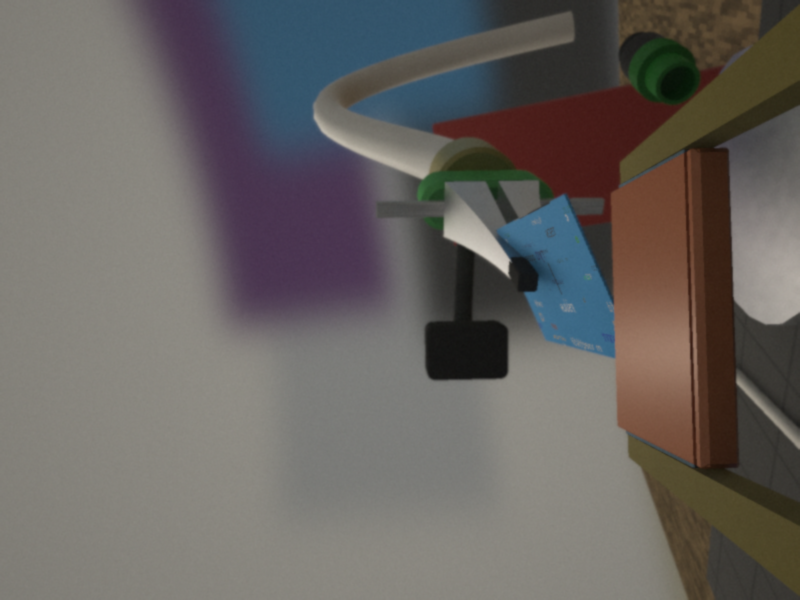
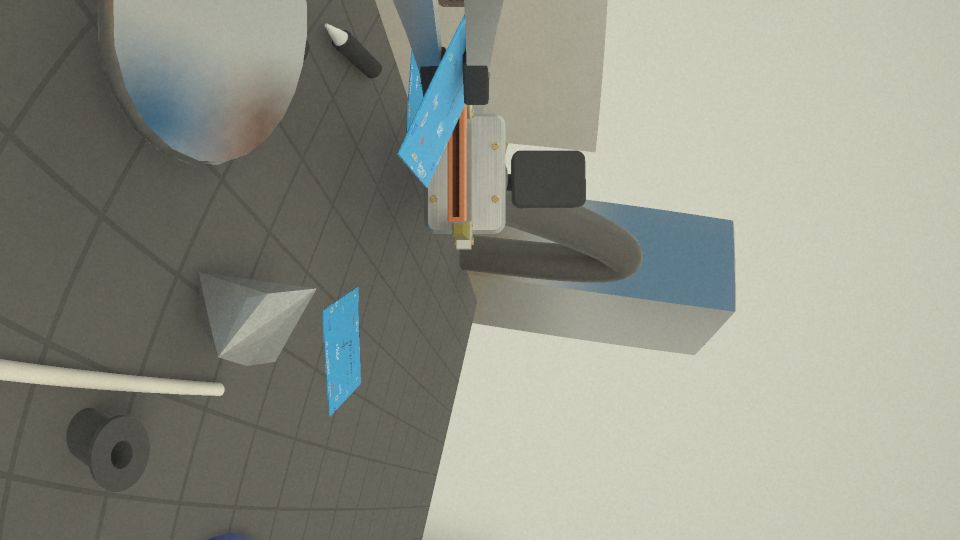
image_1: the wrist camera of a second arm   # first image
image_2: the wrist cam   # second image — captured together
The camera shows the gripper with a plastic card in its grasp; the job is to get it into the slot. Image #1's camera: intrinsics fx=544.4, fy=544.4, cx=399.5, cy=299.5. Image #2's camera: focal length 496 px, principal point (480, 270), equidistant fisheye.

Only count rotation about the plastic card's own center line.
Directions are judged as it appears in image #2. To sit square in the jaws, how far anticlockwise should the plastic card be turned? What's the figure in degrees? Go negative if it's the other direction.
24
